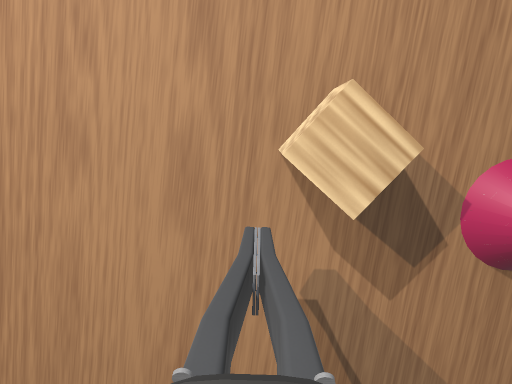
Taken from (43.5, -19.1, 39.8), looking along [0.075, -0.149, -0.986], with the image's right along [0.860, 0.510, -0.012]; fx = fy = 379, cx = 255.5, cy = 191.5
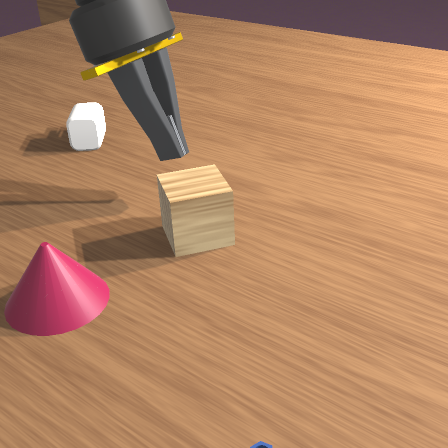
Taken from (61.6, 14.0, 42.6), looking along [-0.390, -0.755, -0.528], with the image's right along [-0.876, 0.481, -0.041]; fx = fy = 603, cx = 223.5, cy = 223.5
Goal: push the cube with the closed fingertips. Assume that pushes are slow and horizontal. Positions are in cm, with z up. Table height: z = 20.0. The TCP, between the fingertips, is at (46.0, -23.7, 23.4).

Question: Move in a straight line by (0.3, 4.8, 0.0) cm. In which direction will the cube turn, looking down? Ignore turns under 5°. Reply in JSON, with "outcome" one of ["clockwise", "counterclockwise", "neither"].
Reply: {"outcome": "clockwise"}

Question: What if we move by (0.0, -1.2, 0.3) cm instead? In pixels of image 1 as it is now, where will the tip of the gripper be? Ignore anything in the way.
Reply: (243, 270)

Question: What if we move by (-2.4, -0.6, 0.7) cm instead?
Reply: (201, 234)
